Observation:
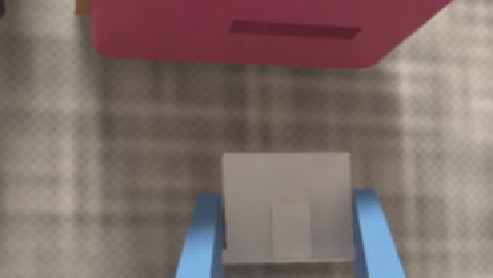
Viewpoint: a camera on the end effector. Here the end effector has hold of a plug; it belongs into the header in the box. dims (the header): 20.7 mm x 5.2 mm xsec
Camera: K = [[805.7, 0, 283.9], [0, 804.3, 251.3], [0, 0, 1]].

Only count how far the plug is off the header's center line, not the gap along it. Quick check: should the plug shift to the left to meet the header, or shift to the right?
It should shift to the right.
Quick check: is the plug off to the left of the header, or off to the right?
It's off to the left.
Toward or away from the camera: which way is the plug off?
Away from the camera
